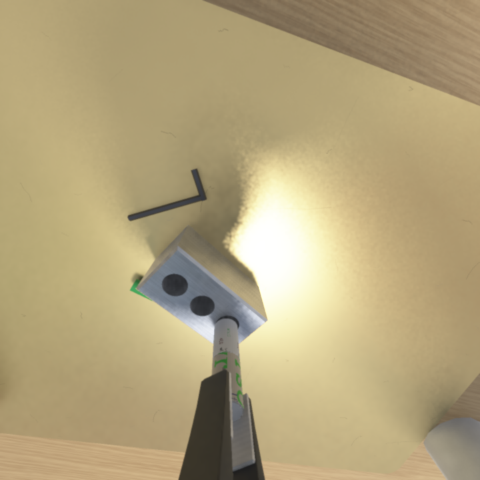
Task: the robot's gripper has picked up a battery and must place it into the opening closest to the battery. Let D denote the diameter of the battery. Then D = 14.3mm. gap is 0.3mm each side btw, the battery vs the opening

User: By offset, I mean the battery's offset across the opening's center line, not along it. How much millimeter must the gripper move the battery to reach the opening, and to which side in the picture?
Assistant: 1.0 mm to the right

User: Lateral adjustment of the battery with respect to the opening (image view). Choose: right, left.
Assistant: Right
